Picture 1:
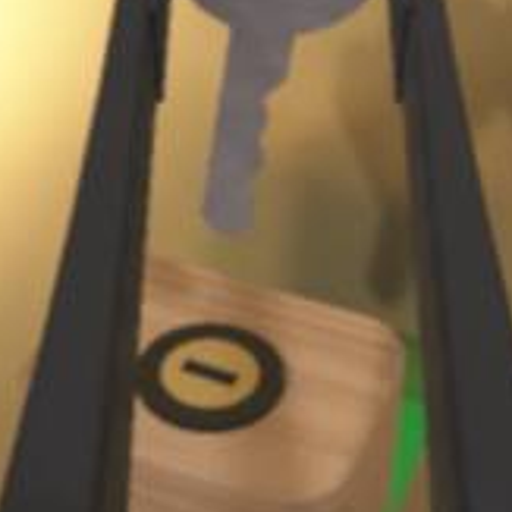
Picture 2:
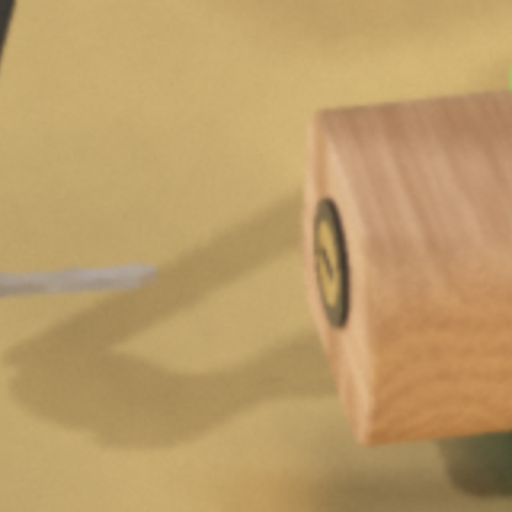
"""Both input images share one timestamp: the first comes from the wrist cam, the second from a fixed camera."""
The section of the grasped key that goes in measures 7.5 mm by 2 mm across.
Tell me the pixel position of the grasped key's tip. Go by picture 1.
(227, 231)
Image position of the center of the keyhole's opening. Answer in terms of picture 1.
(209, 373)
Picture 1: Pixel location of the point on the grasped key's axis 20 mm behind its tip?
(249, 107)
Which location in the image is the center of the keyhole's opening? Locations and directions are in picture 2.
(327, 263)
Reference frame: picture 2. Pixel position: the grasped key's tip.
(156, 274)
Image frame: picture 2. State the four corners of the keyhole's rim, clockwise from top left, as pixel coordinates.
(322, 241), (333, 273), (333, 286), (321, 254)
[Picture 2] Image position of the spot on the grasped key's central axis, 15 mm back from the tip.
(62, 280)
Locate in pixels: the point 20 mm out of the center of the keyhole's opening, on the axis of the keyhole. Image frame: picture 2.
(204, 277)
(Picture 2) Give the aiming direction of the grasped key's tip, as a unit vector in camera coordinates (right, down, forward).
[1.00, -0.06, 0.00]
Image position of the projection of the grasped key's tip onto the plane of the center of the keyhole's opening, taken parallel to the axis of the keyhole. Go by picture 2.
(324, 255)
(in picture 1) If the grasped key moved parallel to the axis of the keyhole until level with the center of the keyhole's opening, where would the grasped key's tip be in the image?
(227, 377)
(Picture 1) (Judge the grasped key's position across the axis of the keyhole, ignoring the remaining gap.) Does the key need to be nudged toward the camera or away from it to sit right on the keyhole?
Away from it
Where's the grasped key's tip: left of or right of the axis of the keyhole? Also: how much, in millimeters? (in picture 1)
2.4 mm right
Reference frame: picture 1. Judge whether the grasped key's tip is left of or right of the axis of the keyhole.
right
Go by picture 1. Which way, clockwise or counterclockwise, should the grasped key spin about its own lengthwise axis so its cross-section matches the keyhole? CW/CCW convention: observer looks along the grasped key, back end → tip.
clockwise
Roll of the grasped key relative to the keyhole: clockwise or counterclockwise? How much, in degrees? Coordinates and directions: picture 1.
23° counterclockwise
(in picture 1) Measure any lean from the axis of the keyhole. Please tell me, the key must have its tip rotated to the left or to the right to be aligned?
To the right.
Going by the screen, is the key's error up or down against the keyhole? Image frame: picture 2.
The error is up on the screen.
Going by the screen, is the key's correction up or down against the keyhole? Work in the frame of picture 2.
The correction is down on the screen.
